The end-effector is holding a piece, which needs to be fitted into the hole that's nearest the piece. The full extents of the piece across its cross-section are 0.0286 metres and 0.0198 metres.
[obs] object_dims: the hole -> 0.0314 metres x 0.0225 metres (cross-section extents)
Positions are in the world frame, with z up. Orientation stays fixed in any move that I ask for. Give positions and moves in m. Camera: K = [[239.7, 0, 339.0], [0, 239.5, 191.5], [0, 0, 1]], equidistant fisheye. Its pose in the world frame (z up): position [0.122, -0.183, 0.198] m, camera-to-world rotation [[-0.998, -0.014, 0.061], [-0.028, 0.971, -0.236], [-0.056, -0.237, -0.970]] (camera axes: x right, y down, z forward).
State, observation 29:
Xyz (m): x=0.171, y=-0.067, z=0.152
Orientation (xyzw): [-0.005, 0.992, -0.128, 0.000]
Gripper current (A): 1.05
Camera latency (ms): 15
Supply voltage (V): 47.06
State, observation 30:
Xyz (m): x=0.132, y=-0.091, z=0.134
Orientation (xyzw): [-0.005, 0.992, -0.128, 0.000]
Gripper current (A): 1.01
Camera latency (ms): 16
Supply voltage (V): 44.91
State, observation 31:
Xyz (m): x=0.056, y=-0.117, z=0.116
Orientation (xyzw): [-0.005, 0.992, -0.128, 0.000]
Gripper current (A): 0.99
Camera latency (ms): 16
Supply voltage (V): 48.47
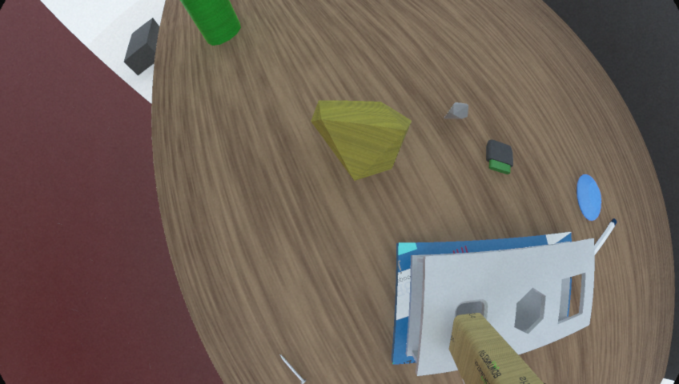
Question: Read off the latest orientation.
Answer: [-0.005, 0.992, -0.128, 0.000]
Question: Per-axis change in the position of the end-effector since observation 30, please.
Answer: x=-0.076, y=-0.026, z=-0.018
